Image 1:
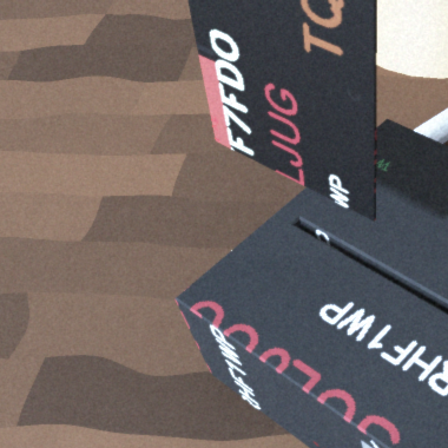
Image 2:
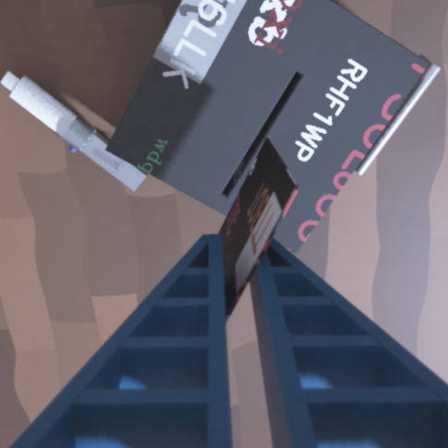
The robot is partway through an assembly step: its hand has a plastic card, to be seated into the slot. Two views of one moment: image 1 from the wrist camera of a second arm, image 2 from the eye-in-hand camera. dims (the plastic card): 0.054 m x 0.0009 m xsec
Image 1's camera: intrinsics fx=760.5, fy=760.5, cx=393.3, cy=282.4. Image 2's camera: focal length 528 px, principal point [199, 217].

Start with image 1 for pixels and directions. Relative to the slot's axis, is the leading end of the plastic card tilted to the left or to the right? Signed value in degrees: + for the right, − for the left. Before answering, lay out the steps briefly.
Leading end at [292, 178]
50 mm back along its center line: [273, 5]
If it were straight, that would be at [249, 7]
The difference has a component of 23.8 px to the right
At about 4.66 px/mm, that's 23.8 / 4.66 = 5.1 mm
Its tail end leans asin(5.1 / 50) = 6° that way, so its leading end points to the left
Answer: -6
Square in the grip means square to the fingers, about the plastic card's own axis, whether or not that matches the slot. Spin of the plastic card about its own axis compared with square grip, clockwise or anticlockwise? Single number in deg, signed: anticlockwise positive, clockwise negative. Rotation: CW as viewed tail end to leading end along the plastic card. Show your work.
Across its leading end, its midline runs from [220, 142] to [370, 218]
Square in the fingers, that would run from [198, 168] to [387, 189]
So it's rolled about 26° clockwise
Answer: -26
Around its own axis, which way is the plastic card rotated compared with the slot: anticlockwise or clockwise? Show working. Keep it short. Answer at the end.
Across its leading end, its midline runs from [220, 142] to [370, 218]
Matched to the slot, that would run from [225, 138] to [365, 223]
So it's rolled about 5° anticlockwise
Answer: Anticlockwise
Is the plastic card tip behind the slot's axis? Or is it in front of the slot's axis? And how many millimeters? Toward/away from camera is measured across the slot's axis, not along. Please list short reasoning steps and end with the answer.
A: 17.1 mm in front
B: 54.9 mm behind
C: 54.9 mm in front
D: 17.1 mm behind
Image 1: leading end at [292, 178], slot at [369, 262]
Image 2: leading end at [234, 203], slot at [260, 136]
Let g be the gap along the axis, d the offset away from image 1's camera, and s the offset to the right in image 1
s ≈ -15.8 mm
In image 1 it looks 25.2 mm out along the axis: 0.66 g + 0.75 d + 0.04 s = 25.2
In image 2 it looks -18.2 mm across the axis (right is positive): -1.0 d + 0.07 s = -18.2
Solving: g = 19.7 mm, d = 17.1 mm
Answer: D
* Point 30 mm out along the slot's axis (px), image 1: [356, 181]
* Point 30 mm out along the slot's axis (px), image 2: [267, 155]
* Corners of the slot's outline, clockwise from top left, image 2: [296, 71], [302, 75], [226, 196], [221, 193]
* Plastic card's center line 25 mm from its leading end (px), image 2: [235, 221]
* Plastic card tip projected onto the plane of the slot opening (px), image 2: [232, 187]
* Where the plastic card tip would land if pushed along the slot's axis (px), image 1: [304, 229]
